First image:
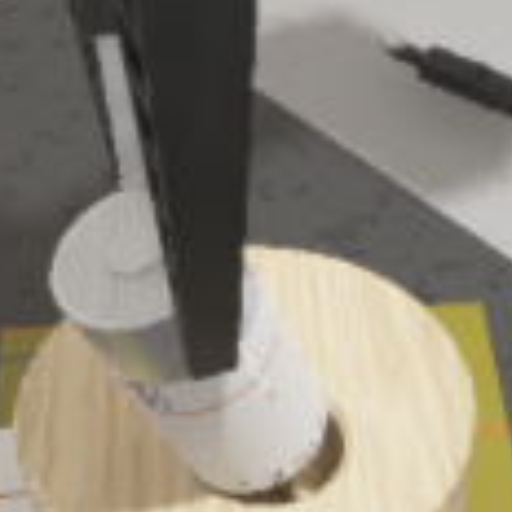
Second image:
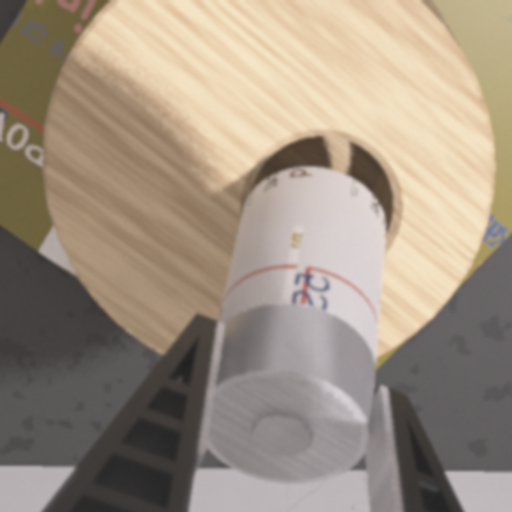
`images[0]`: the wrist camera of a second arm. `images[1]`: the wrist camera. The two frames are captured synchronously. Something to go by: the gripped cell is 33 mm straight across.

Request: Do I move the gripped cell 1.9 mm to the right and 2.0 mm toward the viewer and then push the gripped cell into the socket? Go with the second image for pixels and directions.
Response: Not yet. Tilt the gripped cell's back end 6° to the right and 17° toward the viewer, pivoting on its tip. Then make that move, and slide it straight in.
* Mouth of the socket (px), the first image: (268, 440)
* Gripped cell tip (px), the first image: (254, 426)
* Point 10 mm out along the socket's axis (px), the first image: (266, 411)
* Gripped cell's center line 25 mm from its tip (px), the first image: (212, 364)
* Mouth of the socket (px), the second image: (321, 210)
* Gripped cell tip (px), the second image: (313, 226)
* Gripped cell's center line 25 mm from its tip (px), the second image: (302, 301)
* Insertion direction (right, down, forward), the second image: [0.01, -0.53, 0.85]
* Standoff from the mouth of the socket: 5.0 mm
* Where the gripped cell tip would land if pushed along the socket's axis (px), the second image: (313, 218)
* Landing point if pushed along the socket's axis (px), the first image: (256, 440)
